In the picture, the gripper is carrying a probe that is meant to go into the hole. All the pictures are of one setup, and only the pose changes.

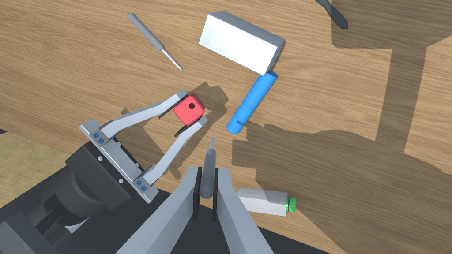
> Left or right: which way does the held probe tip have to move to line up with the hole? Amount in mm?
Left, 19.6 mm
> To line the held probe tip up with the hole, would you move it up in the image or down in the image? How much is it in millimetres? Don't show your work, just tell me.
Up, 27.5 mm
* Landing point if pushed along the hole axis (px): (212, 134)
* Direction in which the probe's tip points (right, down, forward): [0.00, -0.32, 0.95]

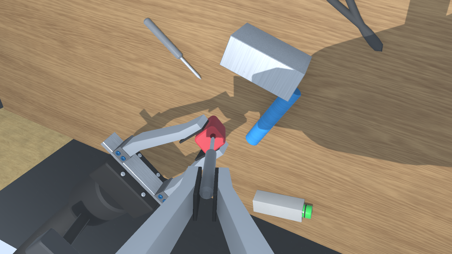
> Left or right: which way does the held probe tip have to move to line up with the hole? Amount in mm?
0.0 mm
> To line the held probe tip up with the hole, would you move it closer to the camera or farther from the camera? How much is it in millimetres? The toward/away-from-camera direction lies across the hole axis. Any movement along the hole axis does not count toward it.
0.0 mm
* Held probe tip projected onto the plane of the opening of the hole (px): (213, 136)
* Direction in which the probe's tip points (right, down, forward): [0.00, -0.32, 0.95]

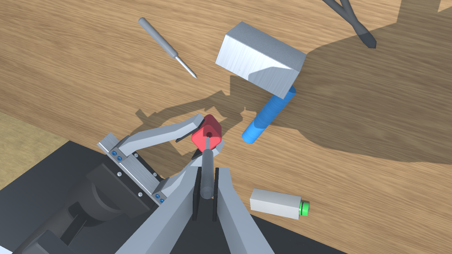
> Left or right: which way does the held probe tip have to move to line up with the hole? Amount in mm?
Right, 0.9 mm
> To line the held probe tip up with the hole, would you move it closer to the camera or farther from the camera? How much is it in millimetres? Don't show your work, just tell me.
Closer, 1.0 mm
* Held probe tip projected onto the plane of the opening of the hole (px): (208, 135)
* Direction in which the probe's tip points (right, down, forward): [-0.05, -0.33, 0.94]

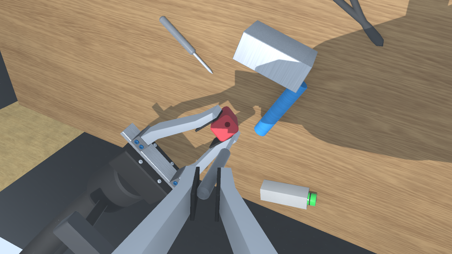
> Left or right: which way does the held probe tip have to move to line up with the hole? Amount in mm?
Left, 6.7 mm
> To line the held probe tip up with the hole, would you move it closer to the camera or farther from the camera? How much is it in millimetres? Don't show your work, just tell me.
Closer, 1.0 mm
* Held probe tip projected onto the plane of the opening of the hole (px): (234, 125)
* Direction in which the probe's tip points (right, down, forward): [0.24, -0.35, 0.91]

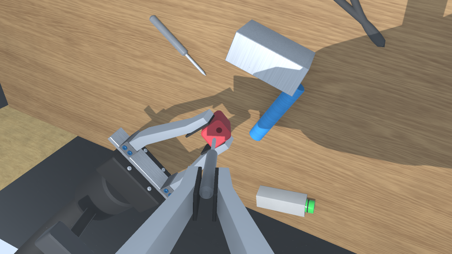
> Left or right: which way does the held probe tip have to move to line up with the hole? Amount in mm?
Right, 3.6 mm
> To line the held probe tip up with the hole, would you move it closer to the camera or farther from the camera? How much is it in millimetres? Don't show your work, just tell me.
Closer, 4.5 mm
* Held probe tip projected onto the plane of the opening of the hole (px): (214, 134)
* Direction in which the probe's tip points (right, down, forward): [0.02, -0.32, 0.95]

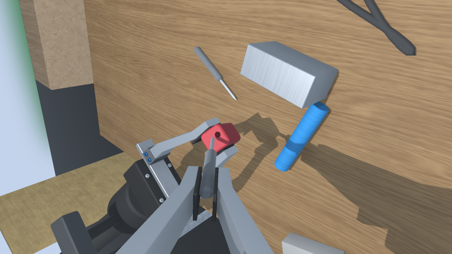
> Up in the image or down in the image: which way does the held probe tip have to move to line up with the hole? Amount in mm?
Up, 1.3 mm
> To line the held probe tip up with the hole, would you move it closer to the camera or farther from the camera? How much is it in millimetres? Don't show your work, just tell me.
Closer, 3.7 mm
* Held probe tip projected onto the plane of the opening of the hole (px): (214, 136)
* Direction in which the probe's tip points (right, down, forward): [0.00, -0.32, 0.95]

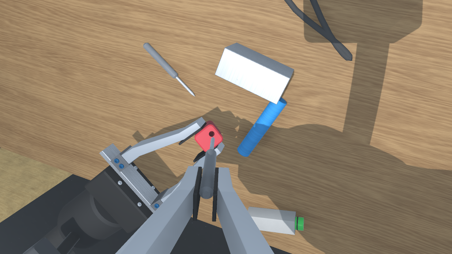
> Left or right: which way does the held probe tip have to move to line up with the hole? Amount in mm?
Left, 0.5 mm
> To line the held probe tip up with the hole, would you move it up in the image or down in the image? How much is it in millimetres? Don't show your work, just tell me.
Down, 1.0 mm
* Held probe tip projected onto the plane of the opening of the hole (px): (212, 132)
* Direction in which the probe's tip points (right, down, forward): [0.00, -0.32, 0.95]

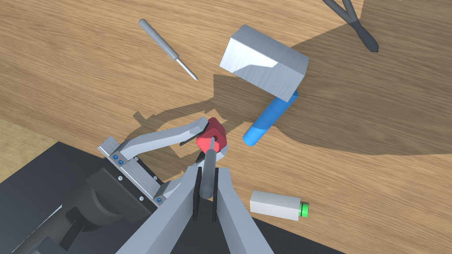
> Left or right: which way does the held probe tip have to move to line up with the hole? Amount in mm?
Right, 1.6 mm
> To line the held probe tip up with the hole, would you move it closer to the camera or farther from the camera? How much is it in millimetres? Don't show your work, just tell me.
Farther, 1.5 mm
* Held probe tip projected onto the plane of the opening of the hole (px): (213, 136)
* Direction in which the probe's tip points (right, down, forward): [0.00, -0.32, 0.95]
